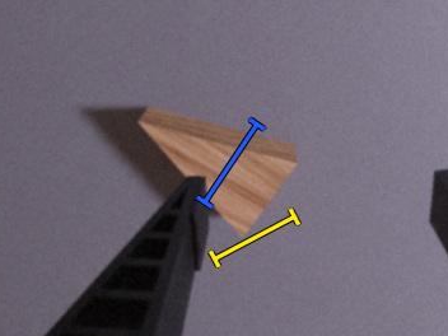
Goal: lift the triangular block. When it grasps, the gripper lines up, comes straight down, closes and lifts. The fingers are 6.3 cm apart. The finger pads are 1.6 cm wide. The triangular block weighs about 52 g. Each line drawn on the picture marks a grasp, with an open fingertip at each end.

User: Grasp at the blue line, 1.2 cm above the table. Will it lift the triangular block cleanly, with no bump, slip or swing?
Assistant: Yes.
